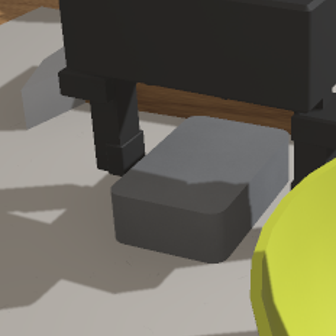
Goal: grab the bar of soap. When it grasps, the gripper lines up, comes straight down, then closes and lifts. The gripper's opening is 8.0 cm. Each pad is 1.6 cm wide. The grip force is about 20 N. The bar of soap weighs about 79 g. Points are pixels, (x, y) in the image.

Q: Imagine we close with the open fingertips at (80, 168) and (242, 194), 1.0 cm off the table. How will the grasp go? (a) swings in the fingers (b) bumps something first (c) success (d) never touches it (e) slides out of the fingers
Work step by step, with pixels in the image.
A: Way in: a finger hits the bar of soap at (265, 160).
Answer: b
